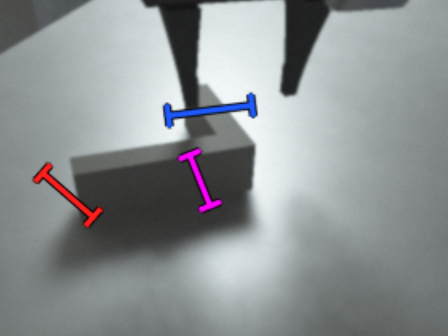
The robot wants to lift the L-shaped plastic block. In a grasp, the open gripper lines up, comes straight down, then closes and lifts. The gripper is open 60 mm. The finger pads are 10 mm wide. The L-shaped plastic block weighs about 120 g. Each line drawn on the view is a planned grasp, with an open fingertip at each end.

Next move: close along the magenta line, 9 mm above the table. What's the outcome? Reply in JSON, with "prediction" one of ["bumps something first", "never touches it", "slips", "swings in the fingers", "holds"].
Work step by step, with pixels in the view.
Open fingertips: [189, 154] and [210, 205]
Way in: clear.
The fingers overlap it by 26 mm from their tips.
Width at the pads: 19 mm
Once gripped, the pads press on it about 5° from head-on.
Weight: about 120 g
Center of mass: [186, 153], 21 mm horizontally from the middle of where it's gripped
The pads can hold that.
Answer: {"prediction": "holds"}
